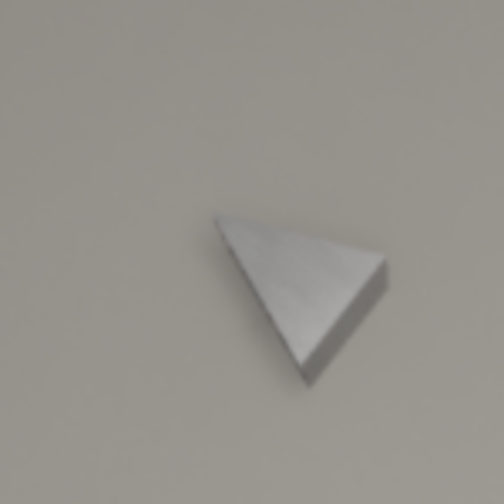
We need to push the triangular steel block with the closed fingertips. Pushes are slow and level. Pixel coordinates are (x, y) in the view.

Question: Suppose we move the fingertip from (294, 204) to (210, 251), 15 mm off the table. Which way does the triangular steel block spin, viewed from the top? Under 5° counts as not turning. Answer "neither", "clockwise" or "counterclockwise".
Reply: counterclockwise
